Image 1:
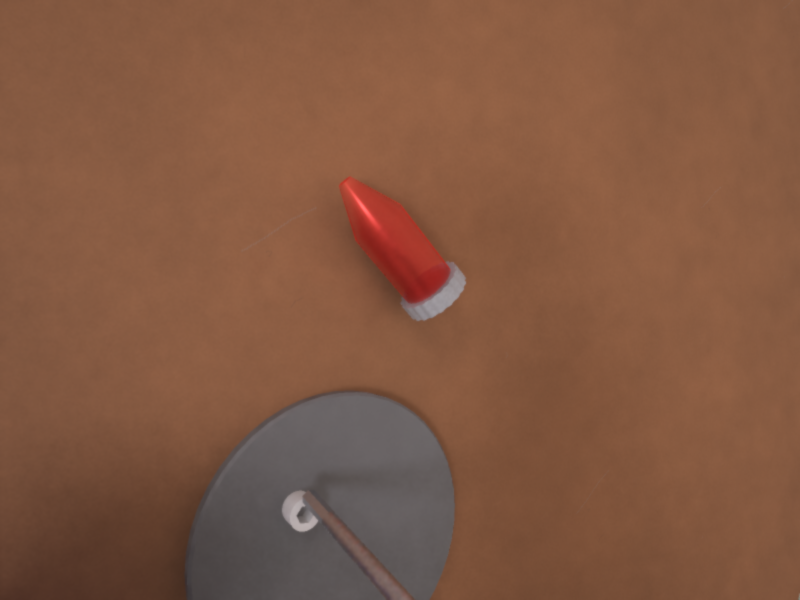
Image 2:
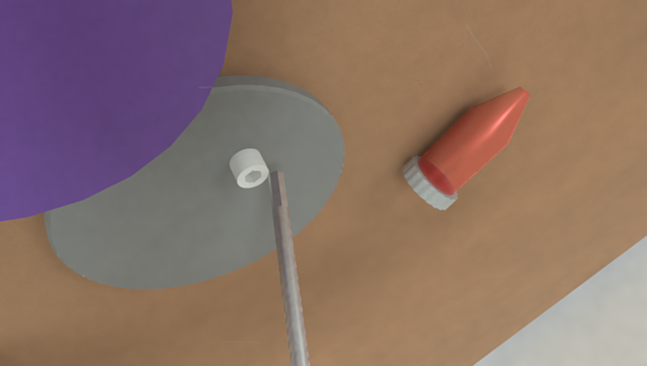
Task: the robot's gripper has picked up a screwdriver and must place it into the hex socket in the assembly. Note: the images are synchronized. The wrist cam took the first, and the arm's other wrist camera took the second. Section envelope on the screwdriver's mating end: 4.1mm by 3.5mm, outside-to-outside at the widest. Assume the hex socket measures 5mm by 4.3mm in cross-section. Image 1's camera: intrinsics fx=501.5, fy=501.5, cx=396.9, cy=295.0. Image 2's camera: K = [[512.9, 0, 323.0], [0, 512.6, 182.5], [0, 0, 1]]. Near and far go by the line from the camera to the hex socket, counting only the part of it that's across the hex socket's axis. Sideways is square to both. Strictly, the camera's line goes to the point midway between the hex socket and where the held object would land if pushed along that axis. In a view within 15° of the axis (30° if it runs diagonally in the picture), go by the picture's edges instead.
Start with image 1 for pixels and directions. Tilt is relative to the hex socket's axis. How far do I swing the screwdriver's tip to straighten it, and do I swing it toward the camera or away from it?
18°, away from the camera
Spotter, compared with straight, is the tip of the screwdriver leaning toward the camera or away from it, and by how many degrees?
Toward the camera, 18°
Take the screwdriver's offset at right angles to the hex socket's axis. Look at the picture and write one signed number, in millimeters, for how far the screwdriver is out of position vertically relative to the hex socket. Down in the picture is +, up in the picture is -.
-3.7 mm
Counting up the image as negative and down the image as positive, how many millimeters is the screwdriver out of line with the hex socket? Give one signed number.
-3.7 mm
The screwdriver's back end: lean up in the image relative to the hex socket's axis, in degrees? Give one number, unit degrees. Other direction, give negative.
-5
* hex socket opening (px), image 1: (305, 514)
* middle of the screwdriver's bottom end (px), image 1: (308, 495)
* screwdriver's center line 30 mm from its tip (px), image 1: (378, 575)
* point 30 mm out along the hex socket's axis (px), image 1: (359, 566)
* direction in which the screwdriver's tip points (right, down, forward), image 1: [-0.63, -0.27, 0.73]
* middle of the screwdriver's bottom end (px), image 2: (275, 173)
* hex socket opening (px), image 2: (253, 176)
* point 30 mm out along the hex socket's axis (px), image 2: (300, 274)
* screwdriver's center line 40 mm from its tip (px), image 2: (296, 333)
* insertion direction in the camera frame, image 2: [-0.42, -0.73, 0.54]
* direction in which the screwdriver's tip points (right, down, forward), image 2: [-0.15, -0.88, 0.45]
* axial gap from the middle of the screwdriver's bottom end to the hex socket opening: 1.7 mm
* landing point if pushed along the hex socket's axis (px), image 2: (272, 168)
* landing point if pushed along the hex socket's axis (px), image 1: (305, 493)
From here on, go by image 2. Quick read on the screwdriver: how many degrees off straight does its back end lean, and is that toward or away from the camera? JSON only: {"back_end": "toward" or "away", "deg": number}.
{"back_end": "away", "deg": 7}
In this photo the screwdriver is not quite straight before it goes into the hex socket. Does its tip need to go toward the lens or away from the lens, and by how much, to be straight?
Away from the lens, 7°
